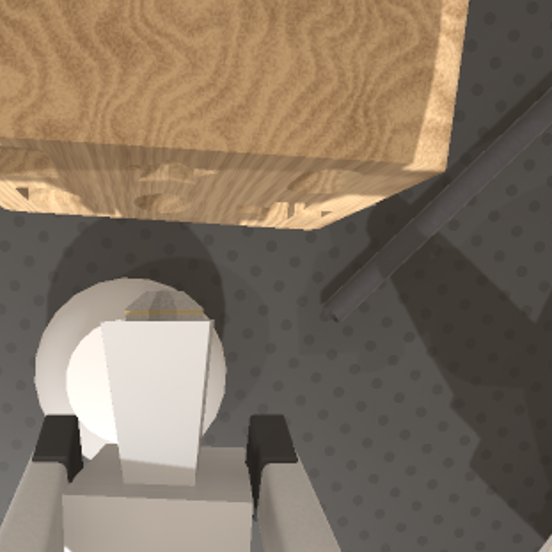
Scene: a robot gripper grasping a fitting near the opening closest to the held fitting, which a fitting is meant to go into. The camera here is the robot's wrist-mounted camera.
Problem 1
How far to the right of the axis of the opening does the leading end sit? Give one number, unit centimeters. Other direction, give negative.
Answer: 0.08
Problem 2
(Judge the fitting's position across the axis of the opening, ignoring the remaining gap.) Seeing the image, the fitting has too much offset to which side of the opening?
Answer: The right
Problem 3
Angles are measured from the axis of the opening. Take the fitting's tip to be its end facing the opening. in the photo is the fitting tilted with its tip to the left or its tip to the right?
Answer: left
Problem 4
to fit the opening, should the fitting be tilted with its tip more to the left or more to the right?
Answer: right
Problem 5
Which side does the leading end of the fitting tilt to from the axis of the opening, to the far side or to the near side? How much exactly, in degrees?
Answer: 1 degree to the far side
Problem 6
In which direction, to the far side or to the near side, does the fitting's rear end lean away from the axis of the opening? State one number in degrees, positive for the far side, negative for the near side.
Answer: -1
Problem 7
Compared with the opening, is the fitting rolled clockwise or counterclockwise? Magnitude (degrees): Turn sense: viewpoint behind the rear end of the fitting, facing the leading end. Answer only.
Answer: 9 degrees counterclockwise
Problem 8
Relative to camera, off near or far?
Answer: Near
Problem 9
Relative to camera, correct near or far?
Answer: Far
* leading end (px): [164, 291]
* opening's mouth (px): [169, 172]
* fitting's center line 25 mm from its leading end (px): [165, 409]
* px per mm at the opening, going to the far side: 1.1
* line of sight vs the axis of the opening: 76 degrees
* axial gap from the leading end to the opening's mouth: 2.63 cm
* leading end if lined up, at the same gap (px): [161, 292]
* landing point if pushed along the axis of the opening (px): [173, 159]
